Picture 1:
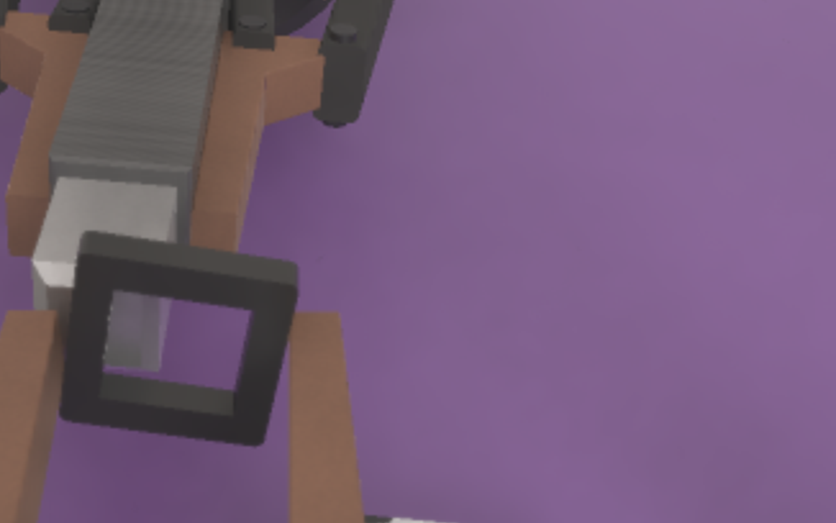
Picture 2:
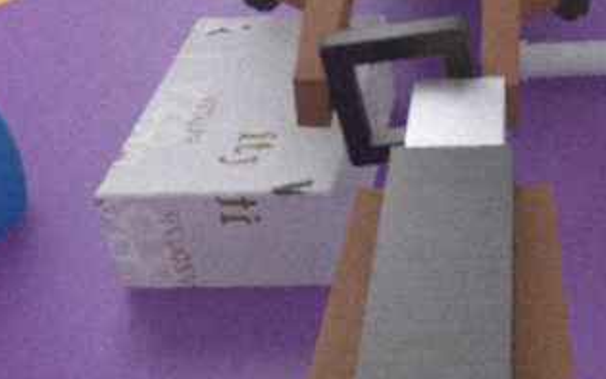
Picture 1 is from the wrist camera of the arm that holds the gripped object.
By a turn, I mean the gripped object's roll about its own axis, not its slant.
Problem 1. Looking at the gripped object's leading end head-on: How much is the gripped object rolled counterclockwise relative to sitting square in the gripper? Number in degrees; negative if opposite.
10
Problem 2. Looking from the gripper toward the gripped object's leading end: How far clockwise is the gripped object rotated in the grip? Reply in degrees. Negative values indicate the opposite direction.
10
